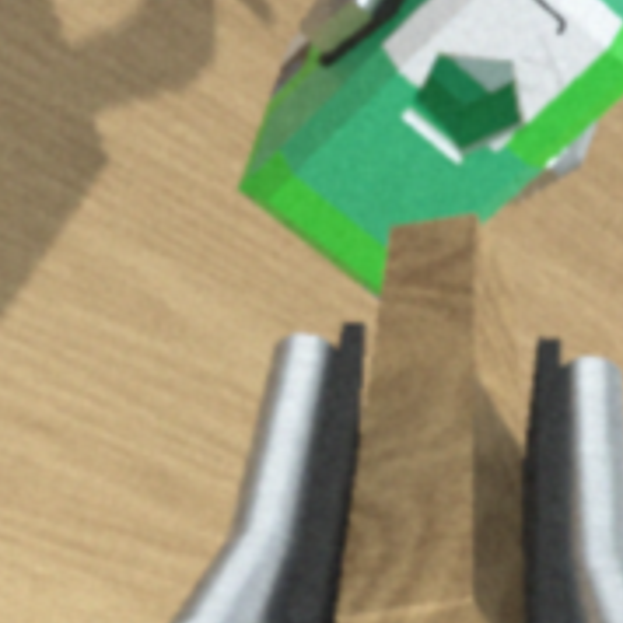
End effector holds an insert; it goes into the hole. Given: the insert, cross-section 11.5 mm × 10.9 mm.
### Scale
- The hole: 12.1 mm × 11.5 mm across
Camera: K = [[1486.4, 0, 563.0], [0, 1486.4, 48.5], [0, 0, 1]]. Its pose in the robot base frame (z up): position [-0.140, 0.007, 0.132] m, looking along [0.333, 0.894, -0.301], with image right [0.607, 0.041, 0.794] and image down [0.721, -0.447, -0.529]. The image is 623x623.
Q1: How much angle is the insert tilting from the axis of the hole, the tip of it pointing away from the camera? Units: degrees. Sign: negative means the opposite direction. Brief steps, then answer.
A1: If it were straight, the insert would be seen about 32° from end-on
It's seen about 26° from end-on
Its rear end leans 32 - 26 = 6° towards the camera, so its tip points away from the camera
Answer: 6
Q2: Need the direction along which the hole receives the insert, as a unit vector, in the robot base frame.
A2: [0.00, 1.00, -0.09]
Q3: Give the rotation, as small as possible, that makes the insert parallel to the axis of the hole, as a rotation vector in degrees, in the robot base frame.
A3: [5, 0, 4]
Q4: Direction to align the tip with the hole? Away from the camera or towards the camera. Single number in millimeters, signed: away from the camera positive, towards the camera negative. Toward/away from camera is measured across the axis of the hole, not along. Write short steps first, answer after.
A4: Tip at (443, 271), hole at (467, 104)
Gap along the axis ≈ 29.8 mm
Pushed straight in, it lands at (456, 114)
Its miss has a component of 10.6 px away from the camera
Scale that way ≈ 8.8 px/mm
Offset = 10.6 / 8.8 = 1.2 mm
Answer: -1.2
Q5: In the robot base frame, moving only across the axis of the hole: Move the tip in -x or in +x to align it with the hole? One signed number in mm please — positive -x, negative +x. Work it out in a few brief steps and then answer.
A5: Move right ≈ 1.0 mm, along [0.68, 0.06, 0.73]
Move away from the camera ≈ -1.2 mm, along [0.73, -0.06, -0.68]
x: 1.0 × 0.68 + -1.2 × 0.73 = -0.2 mm
Answer: 0.2
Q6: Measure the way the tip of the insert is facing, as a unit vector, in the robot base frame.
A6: [0.06, 0.98, -0.17]
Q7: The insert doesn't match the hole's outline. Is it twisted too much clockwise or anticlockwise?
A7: anticlockwise
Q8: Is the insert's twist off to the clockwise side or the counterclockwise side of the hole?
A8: counterclockwise
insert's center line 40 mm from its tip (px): (426, 578)
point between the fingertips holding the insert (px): (445, 409)
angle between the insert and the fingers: 10°
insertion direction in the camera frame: [-0.03, -0.40, 0.92]
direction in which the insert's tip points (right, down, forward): [-0.05, -0.31, 0.95]
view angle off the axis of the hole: 26°
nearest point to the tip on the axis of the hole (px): (456, 259)
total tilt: 6°
